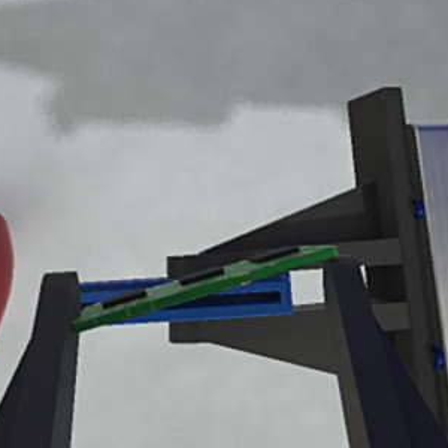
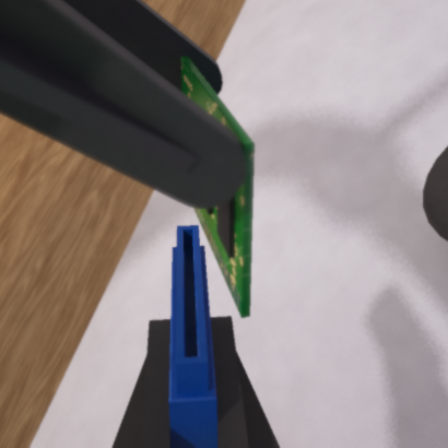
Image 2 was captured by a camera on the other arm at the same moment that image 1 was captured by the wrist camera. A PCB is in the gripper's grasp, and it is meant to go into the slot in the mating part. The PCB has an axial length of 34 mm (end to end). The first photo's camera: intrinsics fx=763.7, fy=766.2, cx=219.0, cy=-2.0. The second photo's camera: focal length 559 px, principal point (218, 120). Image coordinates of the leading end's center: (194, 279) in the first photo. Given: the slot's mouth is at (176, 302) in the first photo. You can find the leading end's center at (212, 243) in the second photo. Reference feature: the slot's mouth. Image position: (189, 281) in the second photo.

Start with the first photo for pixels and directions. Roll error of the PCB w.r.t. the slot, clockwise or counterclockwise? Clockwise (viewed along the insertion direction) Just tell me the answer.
Counterclockwise
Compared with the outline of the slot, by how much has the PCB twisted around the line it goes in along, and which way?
Anticlockwise, 11.9°.
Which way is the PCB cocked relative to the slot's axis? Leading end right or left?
Left
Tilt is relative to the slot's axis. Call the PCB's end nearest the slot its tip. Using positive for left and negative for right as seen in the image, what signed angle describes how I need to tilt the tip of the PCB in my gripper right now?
-4.4°
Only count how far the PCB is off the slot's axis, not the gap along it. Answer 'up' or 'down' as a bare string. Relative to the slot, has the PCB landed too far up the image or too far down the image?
up
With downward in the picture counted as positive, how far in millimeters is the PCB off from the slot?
-5 mm
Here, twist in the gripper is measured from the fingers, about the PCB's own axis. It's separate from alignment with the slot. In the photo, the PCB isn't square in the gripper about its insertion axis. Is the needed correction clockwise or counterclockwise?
Clockwise
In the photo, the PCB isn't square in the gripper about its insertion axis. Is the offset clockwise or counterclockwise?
Counterclockwise
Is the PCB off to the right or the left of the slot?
It's off to the right.
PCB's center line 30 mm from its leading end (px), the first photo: (207, 287)
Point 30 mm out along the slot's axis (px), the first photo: (171, 315)
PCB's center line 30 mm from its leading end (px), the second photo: (211, 111)
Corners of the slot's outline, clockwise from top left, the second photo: (183, 229), (192, 228), (197, 355), (185, 356)
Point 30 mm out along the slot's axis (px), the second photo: (185, 157)
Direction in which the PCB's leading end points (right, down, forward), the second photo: [0.00, 0.91, 0.41]
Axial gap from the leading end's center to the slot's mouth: 12 mm
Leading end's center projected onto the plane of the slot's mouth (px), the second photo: (213, 292)
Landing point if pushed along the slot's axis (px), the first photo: (195, 276)
